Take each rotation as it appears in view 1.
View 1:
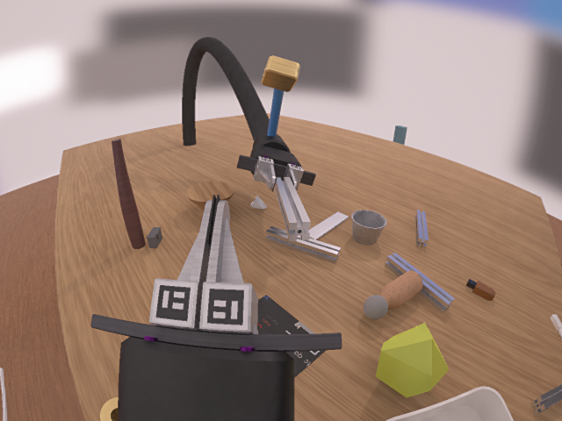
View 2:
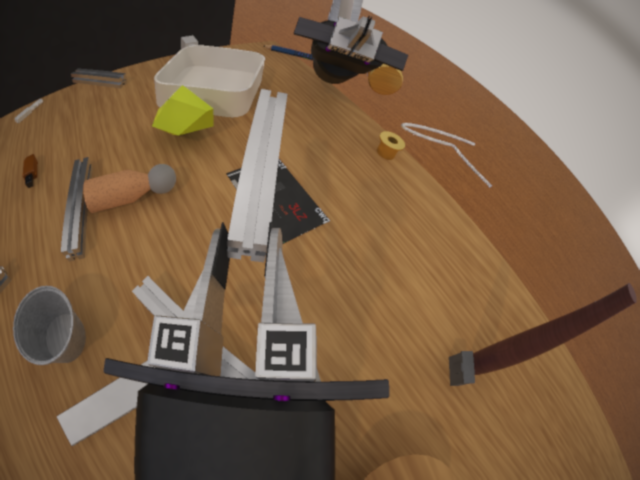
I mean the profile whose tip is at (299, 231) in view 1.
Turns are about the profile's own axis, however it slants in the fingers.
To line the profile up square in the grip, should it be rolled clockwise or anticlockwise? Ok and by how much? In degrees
16° clockwise
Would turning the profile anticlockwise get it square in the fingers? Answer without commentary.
No
